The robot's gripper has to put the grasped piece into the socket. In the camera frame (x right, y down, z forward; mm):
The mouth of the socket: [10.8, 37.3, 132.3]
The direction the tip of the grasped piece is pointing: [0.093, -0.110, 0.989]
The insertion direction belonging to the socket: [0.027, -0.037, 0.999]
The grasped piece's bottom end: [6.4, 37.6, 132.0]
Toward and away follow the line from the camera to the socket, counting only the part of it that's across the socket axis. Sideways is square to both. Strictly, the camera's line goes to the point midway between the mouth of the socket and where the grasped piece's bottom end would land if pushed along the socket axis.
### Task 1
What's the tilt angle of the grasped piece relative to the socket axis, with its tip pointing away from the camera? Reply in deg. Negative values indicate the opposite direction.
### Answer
-4
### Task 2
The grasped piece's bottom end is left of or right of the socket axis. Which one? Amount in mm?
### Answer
left, 4.5 mm
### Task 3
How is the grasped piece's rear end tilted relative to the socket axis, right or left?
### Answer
left
